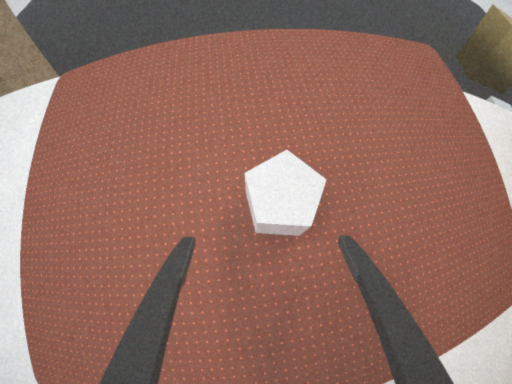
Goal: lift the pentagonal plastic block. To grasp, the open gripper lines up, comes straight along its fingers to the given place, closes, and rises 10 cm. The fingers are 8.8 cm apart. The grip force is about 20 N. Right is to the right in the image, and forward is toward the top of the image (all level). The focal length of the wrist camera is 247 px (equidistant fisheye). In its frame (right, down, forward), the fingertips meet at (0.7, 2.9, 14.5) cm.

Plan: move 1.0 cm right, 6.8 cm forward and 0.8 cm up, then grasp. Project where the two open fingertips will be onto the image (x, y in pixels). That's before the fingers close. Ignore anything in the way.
(215, 134) and (345, 137)

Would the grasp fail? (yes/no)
yes

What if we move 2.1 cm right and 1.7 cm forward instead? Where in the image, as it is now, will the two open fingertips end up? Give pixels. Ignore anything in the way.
(230, 213) and (365, 212)

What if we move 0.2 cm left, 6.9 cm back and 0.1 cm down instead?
(191, 350) and (336, 347)

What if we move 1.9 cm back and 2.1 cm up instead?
(184, 271) and (353, 268)
